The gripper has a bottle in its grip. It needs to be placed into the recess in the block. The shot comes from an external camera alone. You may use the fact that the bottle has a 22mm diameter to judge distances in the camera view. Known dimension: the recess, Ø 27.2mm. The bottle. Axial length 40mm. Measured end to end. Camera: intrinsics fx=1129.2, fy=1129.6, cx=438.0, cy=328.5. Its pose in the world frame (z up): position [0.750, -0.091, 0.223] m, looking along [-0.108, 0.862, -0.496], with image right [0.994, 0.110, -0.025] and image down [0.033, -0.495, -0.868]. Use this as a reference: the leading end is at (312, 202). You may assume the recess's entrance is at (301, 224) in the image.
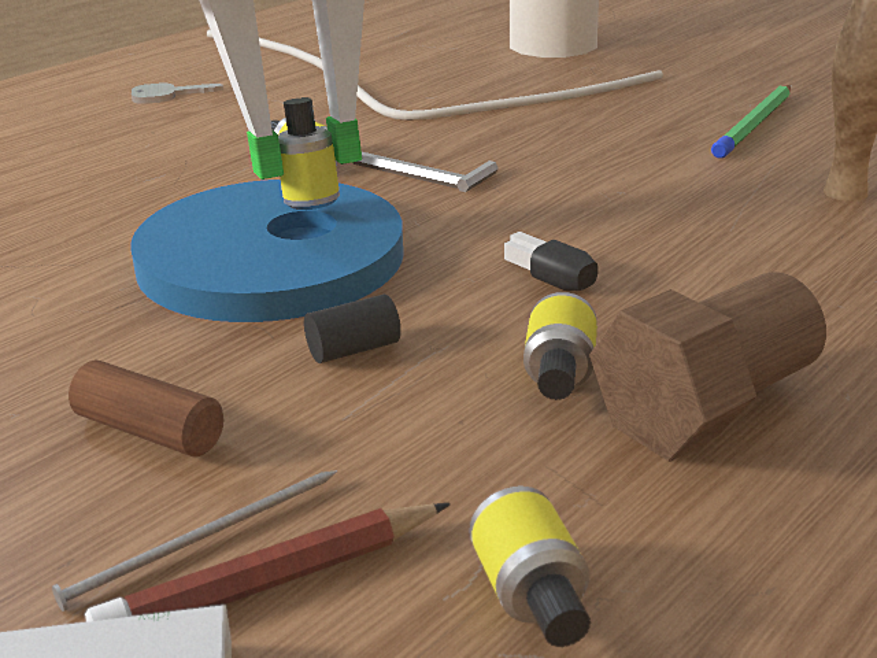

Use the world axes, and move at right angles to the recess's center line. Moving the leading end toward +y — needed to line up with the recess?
No

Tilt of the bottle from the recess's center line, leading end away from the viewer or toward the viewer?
Toward

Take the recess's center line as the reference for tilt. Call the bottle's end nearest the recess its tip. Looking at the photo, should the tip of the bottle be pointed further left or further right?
It should be pointed further left.

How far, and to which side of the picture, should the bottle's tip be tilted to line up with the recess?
3° to the left

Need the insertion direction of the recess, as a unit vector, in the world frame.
[0.00, 0.00, -1.00]

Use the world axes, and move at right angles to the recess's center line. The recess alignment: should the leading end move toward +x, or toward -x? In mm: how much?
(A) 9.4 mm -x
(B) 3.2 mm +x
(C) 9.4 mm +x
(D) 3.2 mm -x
D

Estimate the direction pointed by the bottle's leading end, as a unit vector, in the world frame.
[0.09, -0.11, -0.99]

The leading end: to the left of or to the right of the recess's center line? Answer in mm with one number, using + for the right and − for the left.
5.0

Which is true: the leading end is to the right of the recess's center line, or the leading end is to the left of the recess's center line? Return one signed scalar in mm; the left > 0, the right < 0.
-5.0

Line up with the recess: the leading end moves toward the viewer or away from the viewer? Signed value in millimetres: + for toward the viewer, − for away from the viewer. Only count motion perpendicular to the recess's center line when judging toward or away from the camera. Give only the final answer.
6.7

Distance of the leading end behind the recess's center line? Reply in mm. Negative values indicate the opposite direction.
6.7
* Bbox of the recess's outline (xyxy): [266, 210, 336, 239]
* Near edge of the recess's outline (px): (302, 239)
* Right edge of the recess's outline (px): (336, 222)
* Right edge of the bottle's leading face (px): (335, 199)
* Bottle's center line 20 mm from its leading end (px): (305, 153)
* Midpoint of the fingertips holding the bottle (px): (308, 166)
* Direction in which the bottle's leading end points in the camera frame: [0.10, 0.92, 0.39]
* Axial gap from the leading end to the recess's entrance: 6.0 mm
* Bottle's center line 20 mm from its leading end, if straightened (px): (308, 154)
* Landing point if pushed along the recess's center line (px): (313, 216)
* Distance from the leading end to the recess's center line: 8.4 mm
